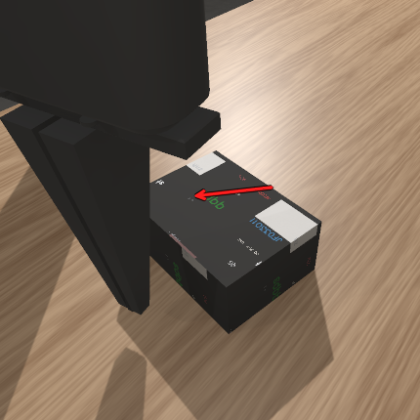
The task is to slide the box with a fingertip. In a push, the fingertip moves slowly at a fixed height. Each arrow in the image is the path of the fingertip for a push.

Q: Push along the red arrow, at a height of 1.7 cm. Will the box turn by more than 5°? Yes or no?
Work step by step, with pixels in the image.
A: The push goes from (271, 187) to (196, 195).
In the image, it goes mostly left.
The center of mass is at (221, 232).
The push's line passes above the center of mass.
Pushing left, above the center of mass, turns it counterclockwise.
Answer: Yes
